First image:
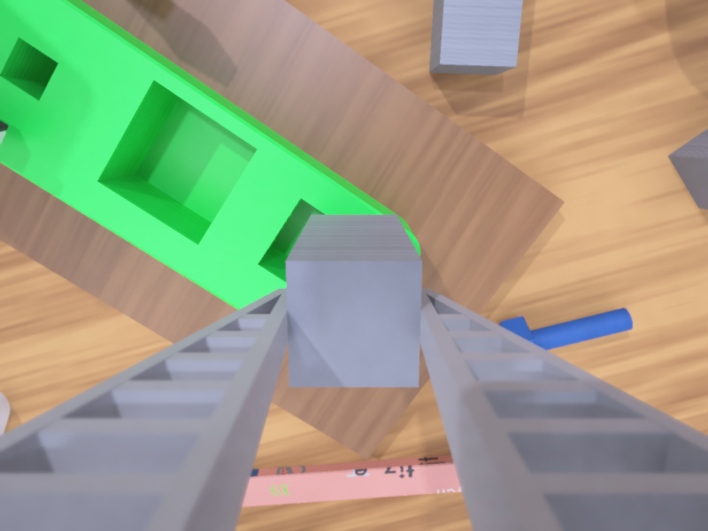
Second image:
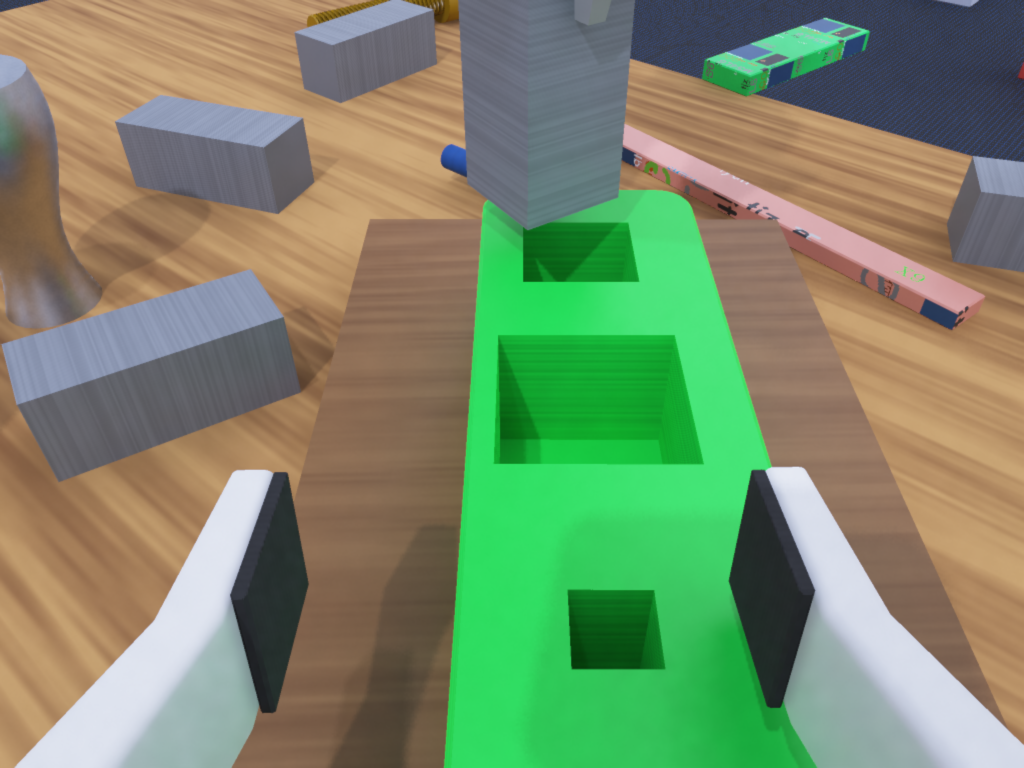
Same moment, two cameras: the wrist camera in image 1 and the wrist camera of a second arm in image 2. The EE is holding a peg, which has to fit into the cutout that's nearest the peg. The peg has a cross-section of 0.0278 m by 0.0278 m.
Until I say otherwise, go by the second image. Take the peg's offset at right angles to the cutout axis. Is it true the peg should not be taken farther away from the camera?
Yes
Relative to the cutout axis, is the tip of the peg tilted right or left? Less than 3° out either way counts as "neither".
neither
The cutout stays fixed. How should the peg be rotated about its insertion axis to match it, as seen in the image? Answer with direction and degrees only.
clockwise 34 degrees
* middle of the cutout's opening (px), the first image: (312, 253)
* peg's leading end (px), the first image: (353, 256)
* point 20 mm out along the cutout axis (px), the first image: (308, 267)
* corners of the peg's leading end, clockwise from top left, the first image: (311, 214), (396, 214), (395, 296), (312, 296)
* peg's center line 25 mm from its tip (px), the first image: (353, 275)
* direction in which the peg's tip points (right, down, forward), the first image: [0.00, -0.23, 0.97]
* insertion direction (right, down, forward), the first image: [0.00, -0.24, 0.97]
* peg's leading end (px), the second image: (541, 190)
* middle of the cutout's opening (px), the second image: (578, 250)
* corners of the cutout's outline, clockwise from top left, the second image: (523, 222), (628, 222), (639, 282), (523, 282)
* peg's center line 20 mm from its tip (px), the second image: (543, 115)
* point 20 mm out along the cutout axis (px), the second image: (582, 179)
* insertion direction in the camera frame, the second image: [0.00, 0.75, 0.66]
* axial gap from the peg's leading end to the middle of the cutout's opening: 11.0 mm
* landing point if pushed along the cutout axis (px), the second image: (541, 228)
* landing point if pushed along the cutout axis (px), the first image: (353, 249)
